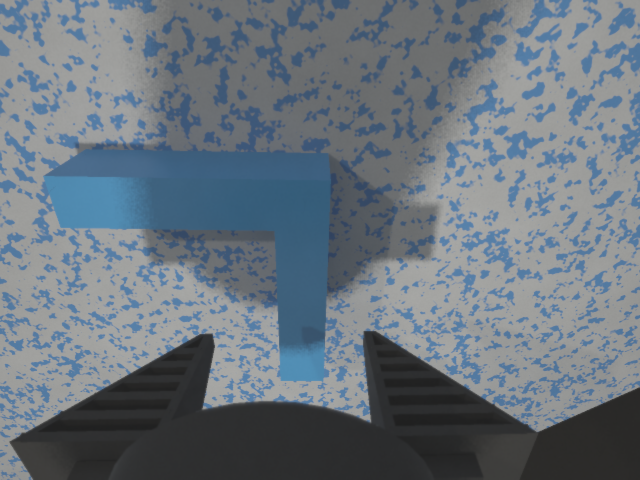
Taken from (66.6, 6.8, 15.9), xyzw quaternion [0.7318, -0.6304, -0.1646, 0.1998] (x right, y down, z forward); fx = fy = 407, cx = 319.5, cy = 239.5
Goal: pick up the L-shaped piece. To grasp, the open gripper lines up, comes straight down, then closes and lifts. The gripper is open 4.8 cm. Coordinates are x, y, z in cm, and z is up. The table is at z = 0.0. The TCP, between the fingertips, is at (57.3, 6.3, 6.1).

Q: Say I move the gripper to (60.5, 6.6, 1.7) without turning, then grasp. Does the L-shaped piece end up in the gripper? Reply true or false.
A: false
